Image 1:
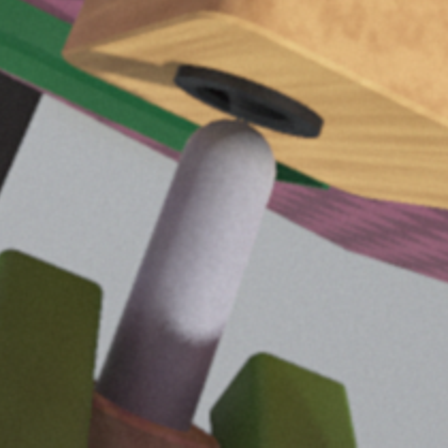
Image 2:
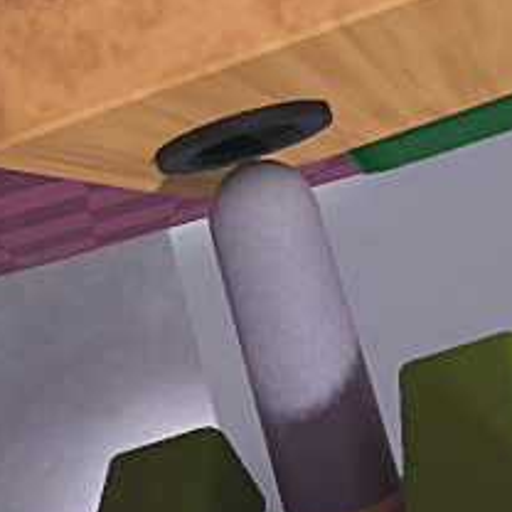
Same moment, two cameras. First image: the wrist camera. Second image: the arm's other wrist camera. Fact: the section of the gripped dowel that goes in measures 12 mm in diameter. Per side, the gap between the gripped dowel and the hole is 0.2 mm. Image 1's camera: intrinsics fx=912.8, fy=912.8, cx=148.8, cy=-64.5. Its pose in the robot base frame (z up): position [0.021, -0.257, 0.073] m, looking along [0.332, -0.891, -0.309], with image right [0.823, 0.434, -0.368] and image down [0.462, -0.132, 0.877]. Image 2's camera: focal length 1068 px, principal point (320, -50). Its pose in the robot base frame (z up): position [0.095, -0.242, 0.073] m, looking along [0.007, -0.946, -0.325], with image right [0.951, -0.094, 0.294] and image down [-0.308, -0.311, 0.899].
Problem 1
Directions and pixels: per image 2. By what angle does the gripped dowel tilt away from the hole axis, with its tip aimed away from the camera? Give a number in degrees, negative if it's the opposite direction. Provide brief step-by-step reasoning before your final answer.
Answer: If it were straight, the gripped dowel would be seen about 81° from end-on
It's seen about 81° from end-on
Its rear end leans 81 - 81 = 0°
Answer: 0

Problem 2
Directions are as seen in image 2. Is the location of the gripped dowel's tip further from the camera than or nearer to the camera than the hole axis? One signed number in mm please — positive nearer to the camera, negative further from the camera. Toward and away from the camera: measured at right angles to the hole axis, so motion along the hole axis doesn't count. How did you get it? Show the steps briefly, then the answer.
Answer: Image 2: tip at (248, 162), hole at (247, 145)
Image 1: tip at (243, 123), hole at (245, 108)
Let g be the gap along the axis, d the offset away from image 2's camera, and s the offset to the right in image 2
s ≈ -0.4 mm
In image 2 it looks 1.8 mm out along the axis: 0.98 g + 0.18 d = 1.8
In image 1 it looks 0.4 mm across the axis (right is positive): -0.6 d + 0.8 s = 0.4
Solving: g = 2.1 mm, d = -1.2 mm
Answer: 1.2

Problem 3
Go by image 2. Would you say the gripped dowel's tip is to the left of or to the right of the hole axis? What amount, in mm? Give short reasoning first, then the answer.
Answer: Tip at (248, 162), hole at (247, 145)
Gap along the axis ≈ 2.1 mm
Pushed straight in, it lands at (243, 144)
Its miss has a component of 3.4 px to the left
Scale that way ≈ 9.04 px/mm
Offset = 3.4 / 9.04 = 0.4 mm
Answer: 0.4 mm left
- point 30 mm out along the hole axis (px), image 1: (161, 341)
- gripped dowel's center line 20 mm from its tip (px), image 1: (188, 277)
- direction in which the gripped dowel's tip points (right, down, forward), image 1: [0.37, -0.88, 0.31]
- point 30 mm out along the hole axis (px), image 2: (326, 425)
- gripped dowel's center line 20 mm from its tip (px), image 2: (300, 347)
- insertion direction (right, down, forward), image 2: [-0.29, -0.90, 0.33]
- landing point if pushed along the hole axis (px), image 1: (248, 107)
